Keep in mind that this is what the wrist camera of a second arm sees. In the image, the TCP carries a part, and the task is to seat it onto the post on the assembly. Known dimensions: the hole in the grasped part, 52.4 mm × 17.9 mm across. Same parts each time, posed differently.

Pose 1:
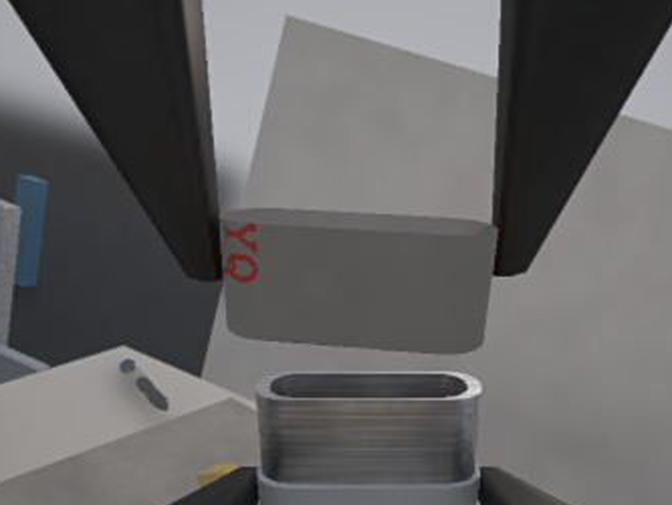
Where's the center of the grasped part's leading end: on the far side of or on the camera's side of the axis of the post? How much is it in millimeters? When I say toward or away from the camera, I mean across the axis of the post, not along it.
camera's side, 0.2 mm

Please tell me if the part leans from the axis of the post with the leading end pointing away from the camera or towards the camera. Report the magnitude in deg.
away, 3°

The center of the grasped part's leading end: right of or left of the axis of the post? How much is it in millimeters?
left, 3.1 mm

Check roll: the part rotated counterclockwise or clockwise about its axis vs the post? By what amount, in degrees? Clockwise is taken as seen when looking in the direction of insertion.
clockwise, 7°

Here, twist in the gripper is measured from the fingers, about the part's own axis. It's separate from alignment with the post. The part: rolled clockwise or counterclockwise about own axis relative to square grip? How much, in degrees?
clockwise, 7°

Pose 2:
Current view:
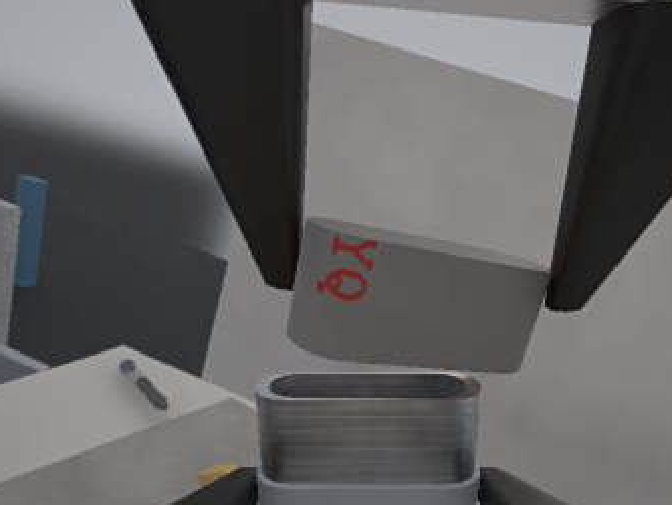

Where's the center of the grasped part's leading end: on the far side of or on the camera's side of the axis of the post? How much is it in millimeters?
far side, 0.4 mm

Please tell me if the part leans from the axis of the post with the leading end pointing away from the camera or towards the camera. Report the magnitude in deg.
towards, 1°

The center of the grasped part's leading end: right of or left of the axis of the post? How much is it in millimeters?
right, 8.9 mm

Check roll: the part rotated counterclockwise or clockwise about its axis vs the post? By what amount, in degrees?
counterclockwise, 21°

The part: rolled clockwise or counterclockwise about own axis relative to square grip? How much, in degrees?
counterclockwise, 21°

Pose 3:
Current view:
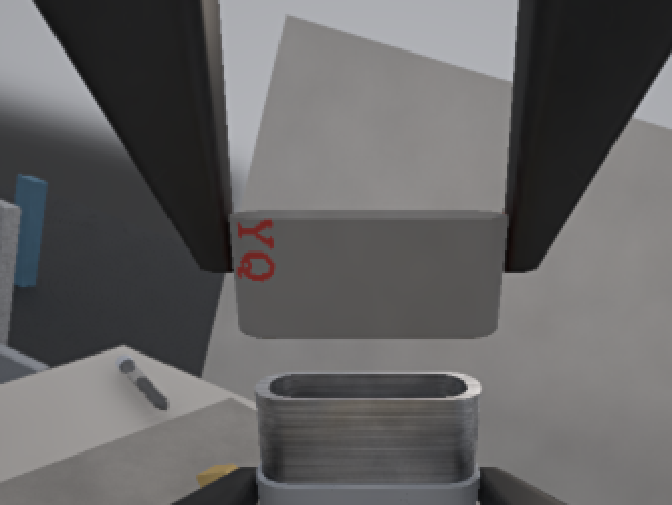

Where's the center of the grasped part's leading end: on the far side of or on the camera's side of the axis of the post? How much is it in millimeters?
0.0 mm

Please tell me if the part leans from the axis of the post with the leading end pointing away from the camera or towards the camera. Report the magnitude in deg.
0°

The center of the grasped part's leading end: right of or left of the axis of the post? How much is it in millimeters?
0.0 mm

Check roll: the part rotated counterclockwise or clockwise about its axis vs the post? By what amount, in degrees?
0°

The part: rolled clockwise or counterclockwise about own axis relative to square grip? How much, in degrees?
0°

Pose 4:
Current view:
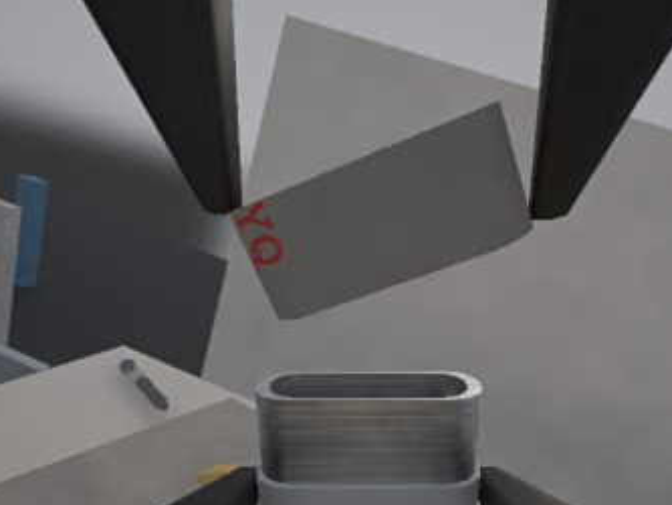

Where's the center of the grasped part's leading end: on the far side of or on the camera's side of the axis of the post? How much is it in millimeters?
camera's side, 1.2 mm

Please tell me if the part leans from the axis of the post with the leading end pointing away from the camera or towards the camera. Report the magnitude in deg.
away, 2°

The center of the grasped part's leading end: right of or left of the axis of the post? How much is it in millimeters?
right, 6.3 mm

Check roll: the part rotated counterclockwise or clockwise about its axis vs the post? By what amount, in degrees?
clockwise, 7°

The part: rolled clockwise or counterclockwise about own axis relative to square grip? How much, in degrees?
counterclockwise, 2°

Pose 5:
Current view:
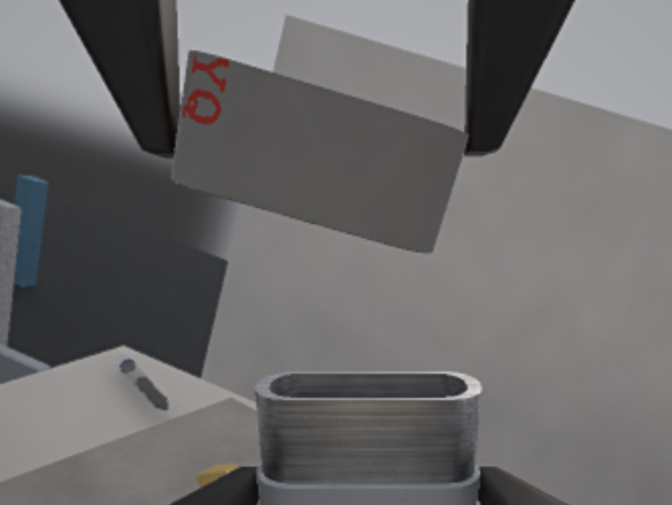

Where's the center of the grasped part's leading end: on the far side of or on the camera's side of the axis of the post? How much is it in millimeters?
far side, 4.7 mm

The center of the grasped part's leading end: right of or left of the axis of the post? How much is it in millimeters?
left, 12.8 mm

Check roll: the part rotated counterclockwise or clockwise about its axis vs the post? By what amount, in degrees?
clockwise, 2°

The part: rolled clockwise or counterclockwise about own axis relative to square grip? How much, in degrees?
0°
